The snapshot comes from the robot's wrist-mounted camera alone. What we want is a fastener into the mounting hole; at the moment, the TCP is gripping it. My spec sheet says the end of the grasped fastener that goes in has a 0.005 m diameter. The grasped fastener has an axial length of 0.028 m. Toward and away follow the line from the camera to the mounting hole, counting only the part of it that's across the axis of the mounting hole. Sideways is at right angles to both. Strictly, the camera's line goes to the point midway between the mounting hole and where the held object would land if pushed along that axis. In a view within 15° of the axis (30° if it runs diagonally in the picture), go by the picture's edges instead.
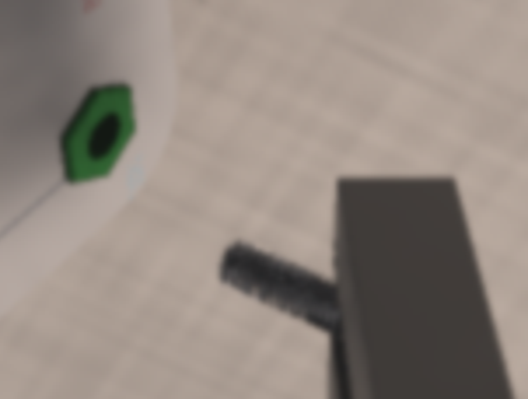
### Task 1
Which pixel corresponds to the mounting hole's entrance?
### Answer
(104, 136)

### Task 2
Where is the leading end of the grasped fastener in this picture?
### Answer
(231, 261)

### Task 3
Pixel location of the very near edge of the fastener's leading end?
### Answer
(221, 255)

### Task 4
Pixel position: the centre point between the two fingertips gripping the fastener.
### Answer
(389, 292)

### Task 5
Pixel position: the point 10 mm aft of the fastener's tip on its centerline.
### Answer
(312, 298)

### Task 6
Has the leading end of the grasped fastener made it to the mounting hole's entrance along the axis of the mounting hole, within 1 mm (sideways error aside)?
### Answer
no

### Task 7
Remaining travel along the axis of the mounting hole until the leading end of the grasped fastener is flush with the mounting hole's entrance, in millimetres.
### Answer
19.7 mm

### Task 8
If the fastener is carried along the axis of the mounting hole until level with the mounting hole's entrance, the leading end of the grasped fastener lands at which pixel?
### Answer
(92, 178)

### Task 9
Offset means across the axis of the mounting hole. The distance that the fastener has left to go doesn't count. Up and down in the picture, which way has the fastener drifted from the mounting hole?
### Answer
Down

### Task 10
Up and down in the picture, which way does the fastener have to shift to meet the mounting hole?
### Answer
Up

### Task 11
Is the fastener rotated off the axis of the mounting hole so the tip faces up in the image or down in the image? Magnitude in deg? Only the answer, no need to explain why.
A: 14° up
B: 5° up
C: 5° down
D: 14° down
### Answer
C

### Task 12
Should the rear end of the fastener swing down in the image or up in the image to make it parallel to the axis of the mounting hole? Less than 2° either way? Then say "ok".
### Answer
down
